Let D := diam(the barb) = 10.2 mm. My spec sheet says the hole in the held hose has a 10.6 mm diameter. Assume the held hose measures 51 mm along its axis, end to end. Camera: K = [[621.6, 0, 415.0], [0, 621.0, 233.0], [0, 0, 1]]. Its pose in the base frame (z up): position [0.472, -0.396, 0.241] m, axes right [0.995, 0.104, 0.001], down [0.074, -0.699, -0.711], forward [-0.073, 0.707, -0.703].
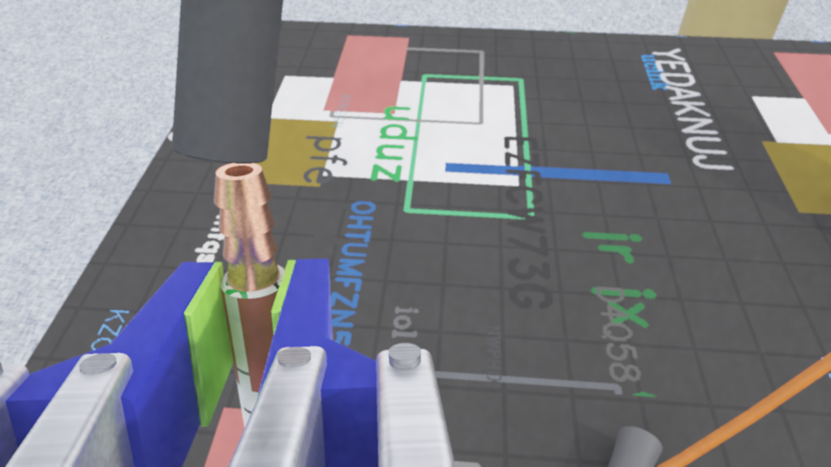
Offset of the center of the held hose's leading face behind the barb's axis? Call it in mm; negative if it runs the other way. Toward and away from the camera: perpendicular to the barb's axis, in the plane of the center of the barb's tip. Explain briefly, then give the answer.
Leading end at (220, 154), barb at (239, 170)
Gap along the axis ≈ 7.0 mm
Pushed straight on, it lands at (226, 193)
Its miss has a component of 21.0 px toward the viewer
Scale that way ≈ 2.3 px/mm
Offset = 21.0 / 2.3 = 9.1 mm
So: -9.1
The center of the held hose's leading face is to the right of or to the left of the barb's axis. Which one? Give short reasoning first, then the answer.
Leading end at (220, 154), barb at (239, 170)
Gap along the axis ≈ 7.0 mm
Pushed straight on, it lands at (226, 193)
Its miss has a component of 15.6 px to the left
Scale that way ≈ 6.01 px/mm
Offset = 15.6 / 6.01 = 2.6 mm
So: Left
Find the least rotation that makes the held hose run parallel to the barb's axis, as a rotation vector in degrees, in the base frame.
[14, -7, 2]
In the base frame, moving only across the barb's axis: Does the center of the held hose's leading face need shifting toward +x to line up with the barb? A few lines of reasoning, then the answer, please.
Move to the right ≈ 2.6 mm, along [0.92, 0.39, -0.09]
Move away from the viewer ≈ 9.1 mm, along [-0.40, 0.88, -0.26]
x: 2.6 × 0.92 + 9.1 × -0.4 = -1.2 mm
So: No
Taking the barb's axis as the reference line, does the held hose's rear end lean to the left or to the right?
Right
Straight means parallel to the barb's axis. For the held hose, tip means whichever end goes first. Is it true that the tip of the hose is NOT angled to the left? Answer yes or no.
no
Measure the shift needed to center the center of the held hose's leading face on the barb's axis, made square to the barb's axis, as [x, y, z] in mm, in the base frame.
[-1.2, 9.0, -2.6]
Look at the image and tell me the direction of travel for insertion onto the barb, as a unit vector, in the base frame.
[0.02, -0.27, -0.96]
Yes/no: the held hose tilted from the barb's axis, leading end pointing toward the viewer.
Yes
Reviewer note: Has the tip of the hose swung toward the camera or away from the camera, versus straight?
The tip has swung 10° toward the camera.
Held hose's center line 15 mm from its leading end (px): (228, 58)
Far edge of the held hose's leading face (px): (218, 146)
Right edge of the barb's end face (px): (261, 168)
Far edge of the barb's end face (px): (237, 162)
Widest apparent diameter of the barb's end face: 46 px
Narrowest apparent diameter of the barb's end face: 17 px
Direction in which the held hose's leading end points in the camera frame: [-0.16, 0.95, 0.26]
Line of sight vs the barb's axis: 68 deg
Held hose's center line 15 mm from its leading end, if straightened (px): (205, 59)
